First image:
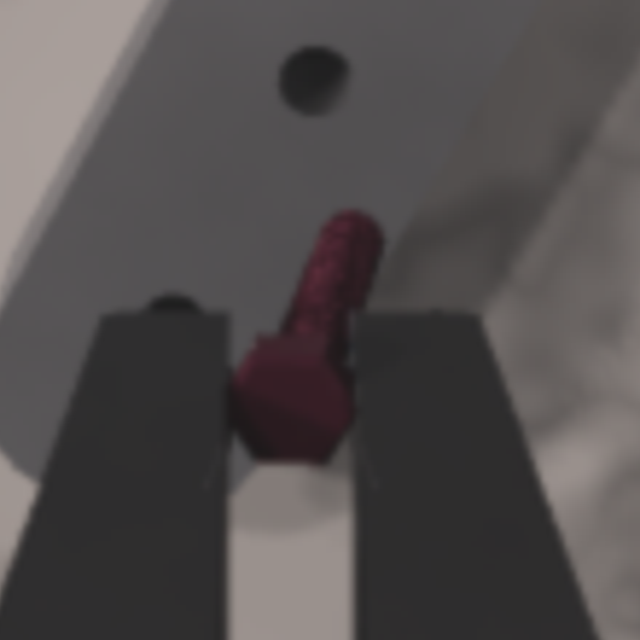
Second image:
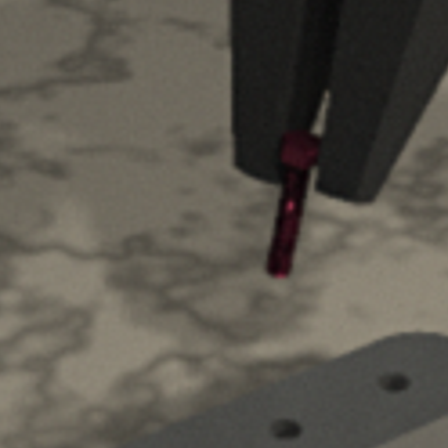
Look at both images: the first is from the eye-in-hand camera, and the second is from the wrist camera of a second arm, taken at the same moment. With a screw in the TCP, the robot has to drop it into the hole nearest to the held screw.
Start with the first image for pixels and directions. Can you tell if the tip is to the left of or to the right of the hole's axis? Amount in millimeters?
right, 1.9 mm
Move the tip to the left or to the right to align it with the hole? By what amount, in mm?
left, 1.9 mm
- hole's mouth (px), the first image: (315, 81)
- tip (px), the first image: (353, 238)
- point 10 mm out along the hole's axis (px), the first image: (317, 129)
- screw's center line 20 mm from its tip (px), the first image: (296, 387)
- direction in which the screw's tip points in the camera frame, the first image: [0.17, -0.19, 0.97]
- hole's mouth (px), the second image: (284, 429)
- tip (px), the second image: (277, 271)
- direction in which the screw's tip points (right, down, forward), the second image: [-0.17, 0.82, 0.54]
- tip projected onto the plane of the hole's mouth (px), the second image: (274, 424)
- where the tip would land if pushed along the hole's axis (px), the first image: (341, 86)
